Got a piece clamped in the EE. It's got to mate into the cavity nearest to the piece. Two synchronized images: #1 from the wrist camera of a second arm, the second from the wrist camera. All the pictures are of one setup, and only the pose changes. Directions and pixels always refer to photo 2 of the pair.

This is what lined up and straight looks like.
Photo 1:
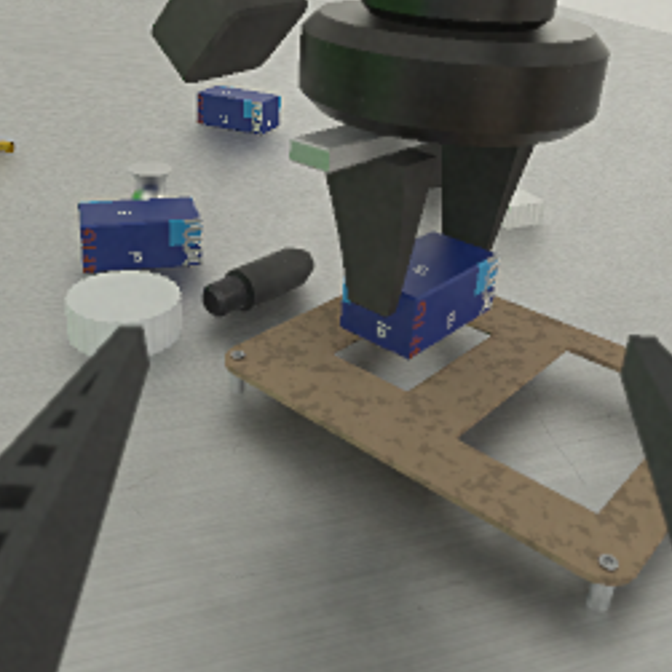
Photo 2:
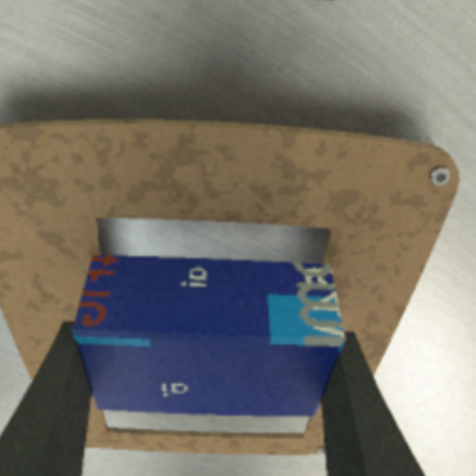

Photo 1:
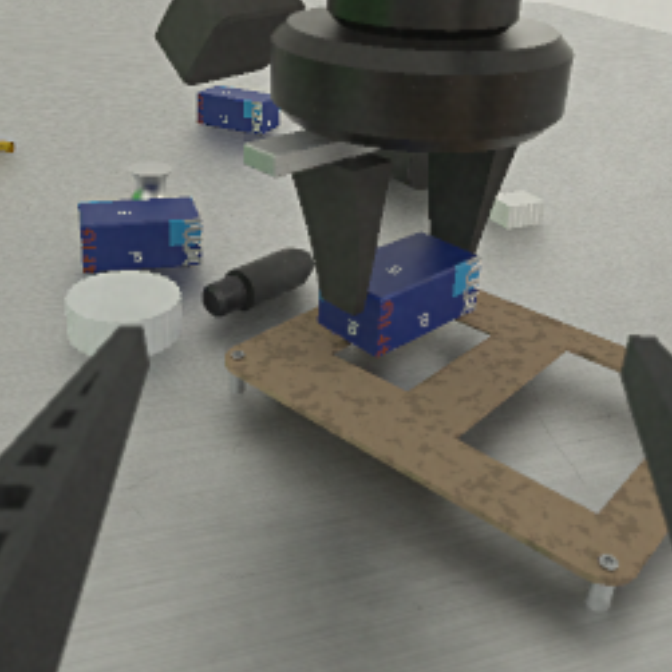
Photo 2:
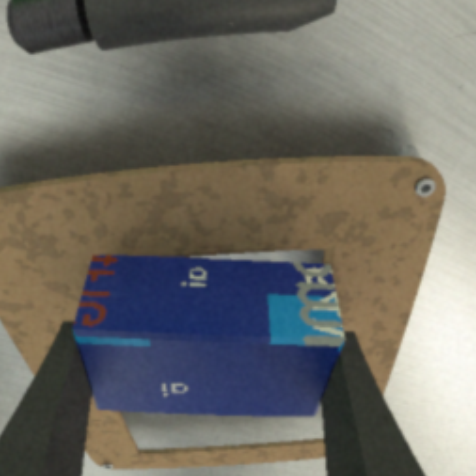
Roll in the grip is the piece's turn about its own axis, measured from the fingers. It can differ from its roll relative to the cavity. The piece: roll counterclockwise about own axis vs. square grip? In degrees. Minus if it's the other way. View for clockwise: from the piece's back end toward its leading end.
0
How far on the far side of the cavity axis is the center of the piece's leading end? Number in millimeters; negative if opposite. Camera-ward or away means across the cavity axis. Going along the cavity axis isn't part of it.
-7.3

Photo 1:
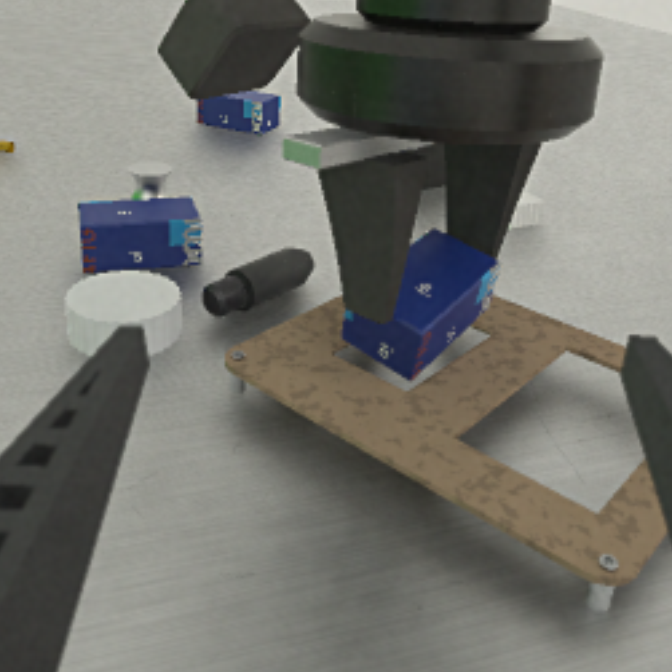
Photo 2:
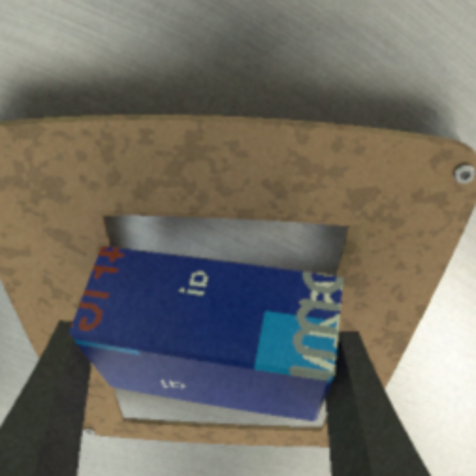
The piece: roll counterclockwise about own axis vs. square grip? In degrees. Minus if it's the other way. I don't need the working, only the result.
+7
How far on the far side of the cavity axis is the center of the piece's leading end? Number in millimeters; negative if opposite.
-0.2
